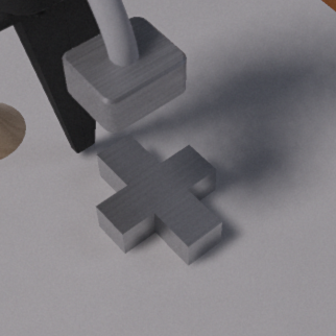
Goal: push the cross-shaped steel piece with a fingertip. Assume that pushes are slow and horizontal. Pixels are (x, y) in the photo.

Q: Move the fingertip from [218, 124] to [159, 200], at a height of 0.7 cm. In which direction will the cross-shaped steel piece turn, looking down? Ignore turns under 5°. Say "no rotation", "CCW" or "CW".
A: no rotation
